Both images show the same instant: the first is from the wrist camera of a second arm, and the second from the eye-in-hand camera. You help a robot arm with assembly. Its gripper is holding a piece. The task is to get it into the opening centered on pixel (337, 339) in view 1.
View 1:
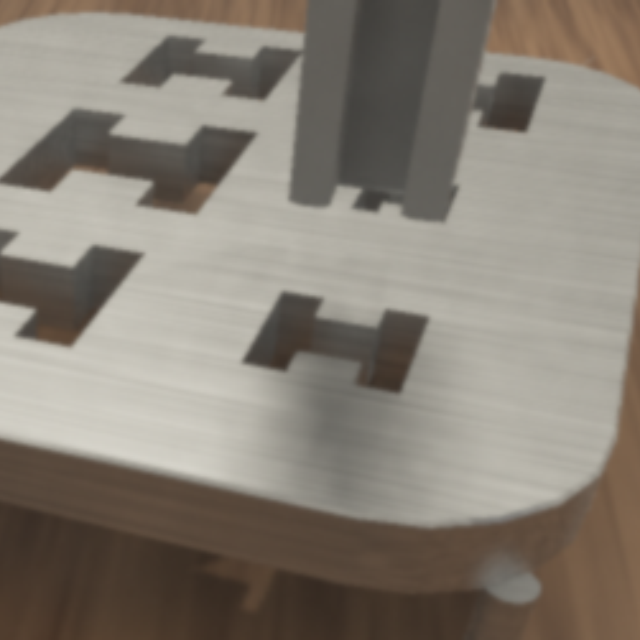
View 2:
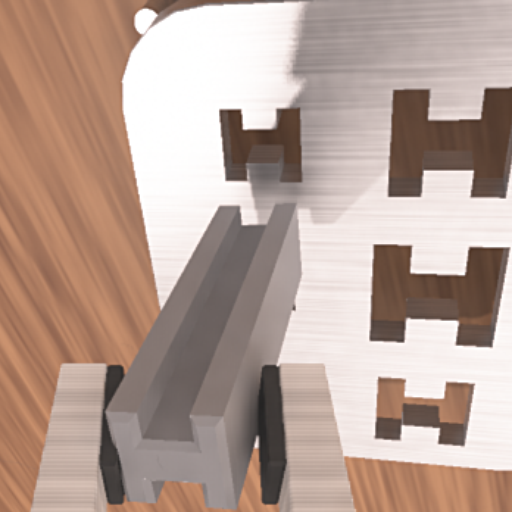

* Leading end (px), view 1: (377, 176)
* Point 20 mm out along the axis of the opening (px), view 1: (371, 137)
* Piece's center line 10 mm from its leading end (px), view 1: (393, 80)
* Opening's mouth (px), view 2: (261, 146)
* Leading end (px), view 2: (261, 238)
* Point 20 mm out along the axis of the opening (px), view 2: (244, 198)
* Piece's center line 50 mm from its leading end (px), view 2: (205, 379)
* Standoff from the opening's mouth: 10.6 mm
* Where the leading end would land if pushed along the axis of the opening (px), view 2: (269, 210)
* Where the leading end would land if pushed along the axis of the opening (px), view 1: (360, 273)

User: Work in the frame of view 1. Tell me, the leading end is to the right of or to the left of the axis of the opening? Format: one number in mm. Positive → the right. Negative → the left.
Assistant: 1.2

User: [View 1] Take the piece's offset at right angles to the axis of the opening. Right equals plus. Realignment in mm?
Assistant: -1.2 mm

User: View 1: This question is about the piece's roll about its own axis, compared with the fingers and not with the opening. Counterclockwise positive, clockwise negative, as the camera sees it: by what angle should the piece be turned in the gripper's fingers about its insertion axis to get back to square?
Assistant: -8°

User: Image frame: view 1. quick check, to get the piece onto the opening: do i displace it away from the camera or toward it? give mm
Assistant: toward the camera, 14.9 mm

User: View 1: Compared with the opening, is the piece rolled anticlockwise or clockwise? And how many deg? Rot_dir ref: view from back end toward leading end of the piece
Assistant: Anticlockwise, 3°

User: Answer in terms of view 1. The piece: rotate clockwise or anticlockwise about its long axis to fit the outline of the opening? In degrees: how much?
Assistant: Clockwise, 3°

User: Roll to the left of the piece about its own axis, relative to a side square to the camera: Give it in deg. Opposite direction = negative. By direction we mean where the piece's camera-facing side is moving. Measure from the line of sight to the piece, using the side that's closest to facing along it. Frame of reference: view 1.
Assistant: 5

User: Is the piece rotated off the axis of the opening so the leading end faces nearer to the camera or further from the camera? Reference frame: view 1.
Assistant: Further

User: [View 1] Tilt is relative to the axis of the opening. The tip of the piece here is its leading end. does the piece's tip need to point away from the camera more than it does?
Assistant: no

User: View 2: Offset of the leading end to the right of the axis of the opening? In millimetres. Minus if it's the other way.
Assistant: 5.5

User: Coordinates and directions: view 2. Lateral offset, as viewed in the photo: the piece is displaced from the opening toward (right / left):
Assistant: Right
